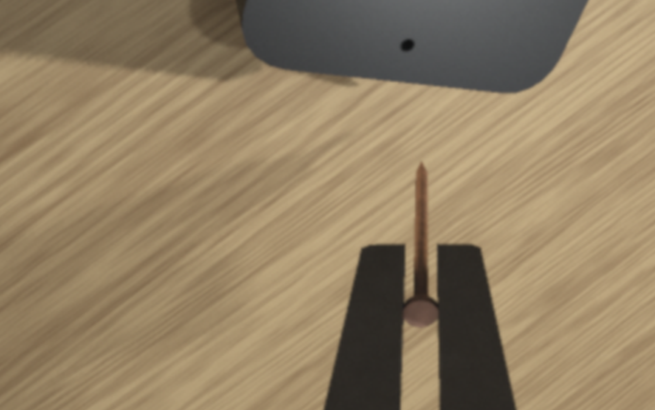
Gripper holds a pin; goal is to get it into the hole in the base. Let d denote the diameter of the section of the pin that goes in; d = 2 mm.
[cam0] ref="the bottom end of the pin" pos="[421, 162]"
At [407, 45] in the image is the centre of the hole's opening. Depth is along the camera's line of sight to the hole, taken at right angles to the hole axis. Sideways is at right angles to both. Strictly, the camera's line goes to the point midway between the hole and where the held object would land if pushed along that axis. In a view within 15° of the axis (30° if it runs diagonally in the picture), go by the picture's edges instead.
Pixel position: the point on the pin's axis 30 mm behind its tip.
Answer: [420, 312]
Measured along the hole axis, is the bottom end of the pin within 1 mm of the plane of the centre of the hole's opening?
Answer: Yes
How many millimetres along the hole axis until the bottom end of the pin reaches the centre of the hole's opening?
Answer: 0.2 mm
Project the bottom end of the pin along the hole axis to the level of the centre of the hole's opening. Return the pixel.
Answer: [421, 161]
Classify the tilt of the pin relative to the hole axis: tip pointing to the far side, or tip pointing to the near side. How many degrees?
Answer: Far side, 14°
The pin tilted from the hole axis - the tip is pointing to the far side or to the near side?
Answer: Far side
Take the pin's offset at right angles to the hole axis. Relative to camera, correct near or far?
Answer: Near
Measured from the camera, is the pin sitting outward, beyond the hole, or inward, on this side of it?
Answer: Outward
